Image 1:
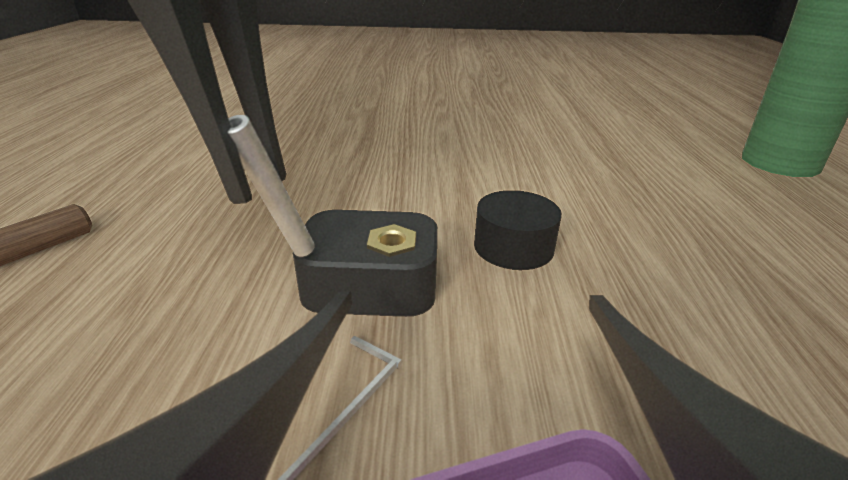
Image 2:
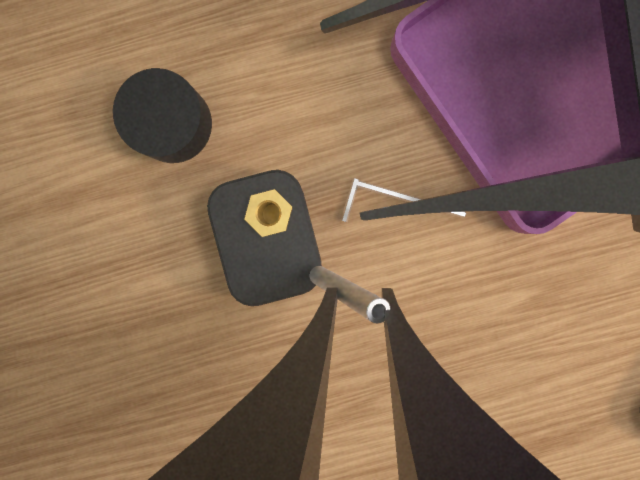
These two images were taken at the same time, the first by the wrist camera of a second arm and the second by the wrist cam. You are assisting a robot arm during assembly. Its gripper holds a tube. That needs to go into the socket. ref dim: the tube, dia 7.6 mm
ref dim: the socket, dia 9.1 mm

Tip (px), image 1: [304, 247]
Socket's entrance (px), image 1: [391, 238]
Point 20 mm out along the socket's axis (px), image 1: [390, 189]
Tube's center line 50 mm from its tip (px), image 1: [239, 132]
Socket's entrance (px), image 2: [268, 213]
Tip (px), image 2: [318, 275]
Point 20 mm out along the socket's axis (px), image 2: [261, 211]
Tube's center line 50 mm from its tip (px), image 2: [374, 308]
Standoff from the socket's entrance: 3 mm
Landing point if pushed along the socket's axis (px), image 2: [318, 274]
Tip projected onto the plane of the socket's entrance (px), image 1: [305, 255]

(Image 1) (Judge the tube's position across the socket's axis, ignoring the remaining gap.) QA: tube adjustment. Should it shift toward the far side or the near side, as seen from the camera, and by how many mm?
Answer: Far side, 7 mm

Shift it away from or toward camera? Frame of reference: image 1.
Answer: Away

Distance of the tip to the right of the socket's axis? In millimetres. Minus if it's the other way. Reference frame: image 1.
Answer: -31

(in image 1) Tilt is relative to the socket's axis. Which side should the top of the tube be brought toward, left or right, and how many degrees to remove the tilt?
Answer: Right, 13°

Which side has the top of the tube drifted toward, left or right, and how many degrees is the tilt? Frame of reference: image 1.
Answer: Left, 13°

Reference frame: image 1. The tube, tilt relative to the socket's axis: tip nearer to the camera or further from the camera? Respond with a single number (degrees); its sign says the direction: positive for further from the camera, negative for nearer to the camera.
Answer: 15

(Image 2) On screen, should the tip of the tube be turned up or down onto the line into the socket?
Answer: down

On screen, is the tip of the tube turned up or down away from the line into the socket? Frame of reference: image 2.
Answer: up
